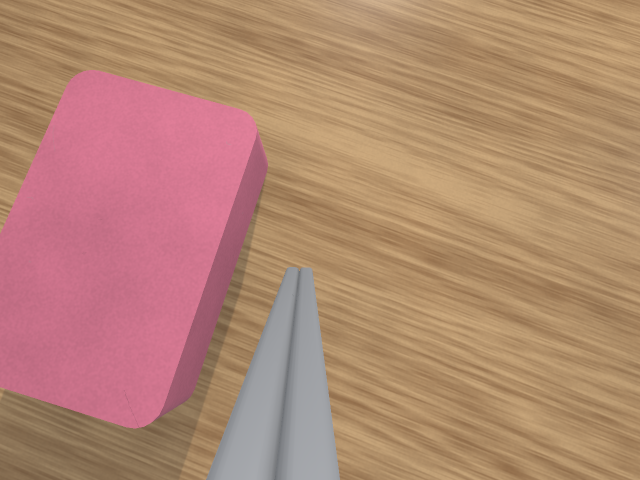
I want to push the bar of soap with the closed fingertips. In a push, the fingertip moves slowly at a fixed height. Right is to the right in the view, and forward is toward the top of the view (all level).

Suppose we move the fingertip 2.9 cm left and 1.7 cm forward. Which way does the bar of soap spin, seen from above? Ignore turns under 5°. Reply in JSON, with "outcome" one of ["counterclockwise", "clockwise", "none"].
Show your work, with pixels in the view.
The push goes from (299, 284) to (190, 218).
In the view, it goes mostly left.
The center of mass is at (133, 242). Projected to the push's height, it's at (127, 240).
The push's line passes above the center of mass.
Pushing left, above the center of mass, turns it counterclockwise.
Answer: {"outcome": "counterclockwise"}

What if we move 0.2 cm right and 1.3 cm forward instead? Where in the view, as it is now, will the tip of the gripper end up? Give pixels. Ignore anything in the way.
(307, 234)

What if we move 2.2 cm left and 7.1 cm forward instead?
(223, 37)

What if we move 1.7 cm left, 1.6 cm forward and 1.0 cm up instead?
(224, 213)
